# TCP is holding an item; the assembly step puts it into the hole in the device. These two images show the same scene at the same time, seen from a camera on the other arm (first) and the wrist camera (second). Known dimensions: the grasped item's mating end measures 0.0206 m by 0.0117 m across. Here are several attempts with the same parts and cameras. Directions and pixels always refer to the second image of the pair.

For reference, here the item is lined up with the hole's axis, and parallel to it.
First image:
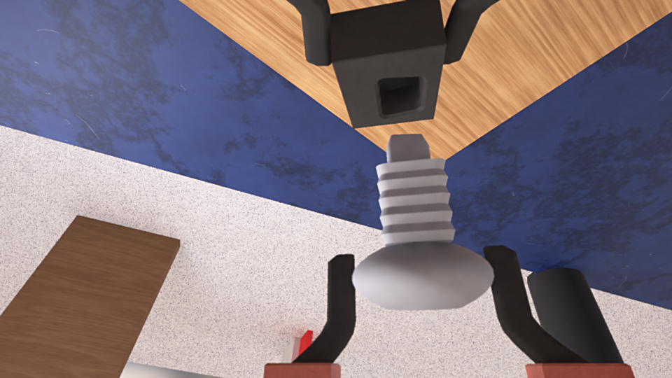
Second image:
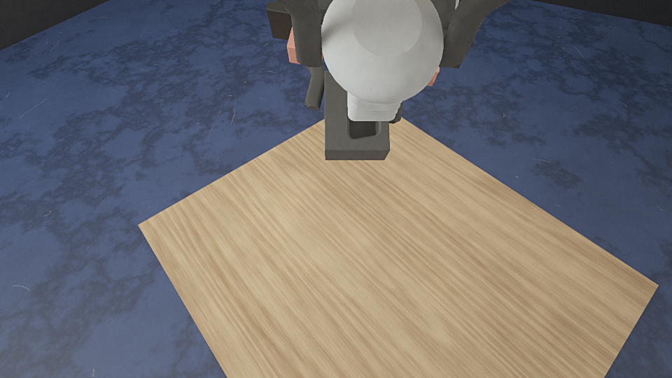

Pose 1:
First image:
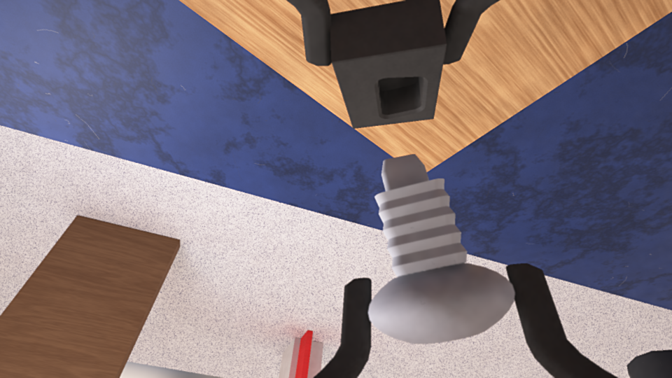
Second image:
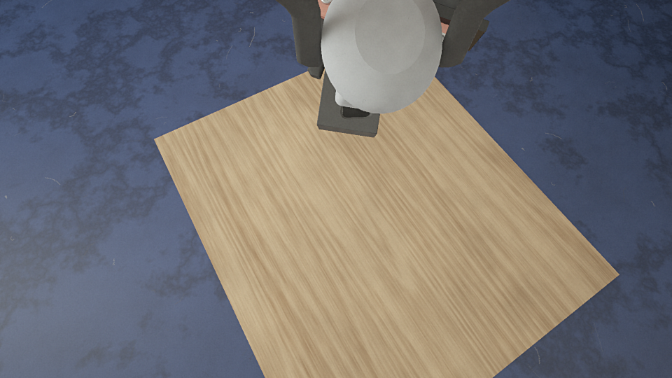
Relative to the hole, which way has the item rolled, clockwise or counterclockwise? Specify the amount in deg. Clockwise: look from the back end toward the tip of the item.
2° counterclockwise

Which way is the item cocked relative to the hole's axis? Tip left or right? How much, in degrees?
9° left

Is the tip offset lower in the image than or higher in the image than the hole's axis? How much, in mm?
1.5 mm higher

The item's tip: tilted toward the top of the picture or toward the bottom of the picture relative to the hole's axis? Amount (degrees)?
1° up

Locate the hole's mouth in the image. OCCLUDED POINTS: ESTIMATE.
(359, 95)

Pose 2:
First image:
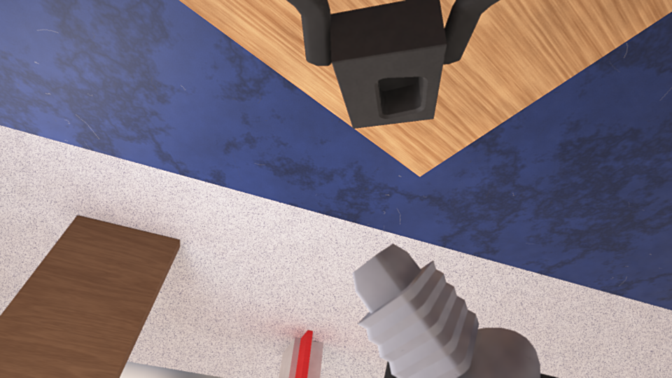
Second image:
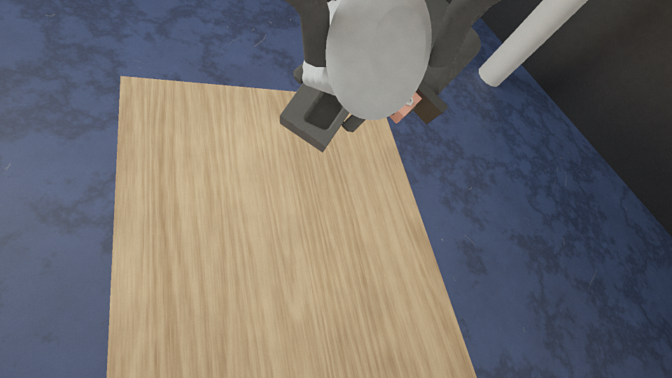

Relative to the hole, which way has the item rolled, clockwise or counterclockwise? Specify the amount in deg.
23° counterclockwise

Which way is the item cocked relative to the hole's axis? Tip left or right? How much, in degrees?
30° left

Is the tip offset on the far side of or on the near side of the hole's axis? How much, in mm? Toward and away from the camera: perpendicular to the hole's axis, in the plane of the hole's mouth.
4.2 mm to the far side

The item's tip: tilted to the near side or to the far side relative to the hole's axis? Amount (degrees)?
16° to the far side

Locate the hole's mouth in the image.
(325, 109)

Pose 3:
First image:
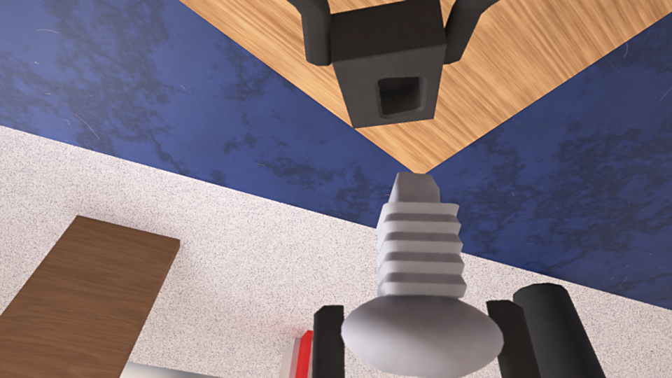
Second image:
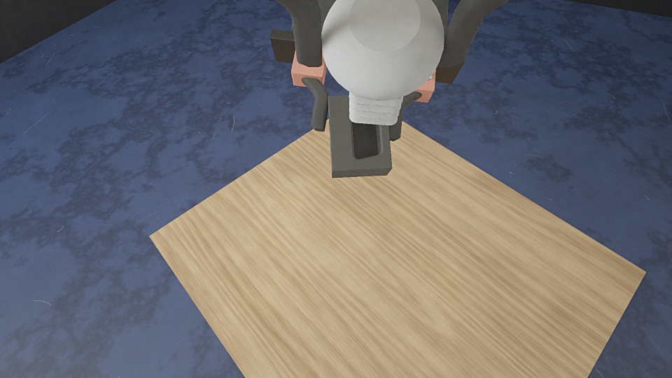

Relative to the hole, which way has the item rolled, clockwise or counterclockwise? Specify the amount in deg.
9° clockwise

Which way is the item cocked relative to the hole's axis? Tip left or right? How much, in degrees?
5° right

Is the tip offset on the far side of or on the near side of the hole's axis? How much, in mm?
3.2 mm to the far side

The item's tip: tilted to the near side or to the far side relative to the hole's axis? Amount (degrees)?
4° to the near side

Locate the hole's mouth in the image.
(366, 136)
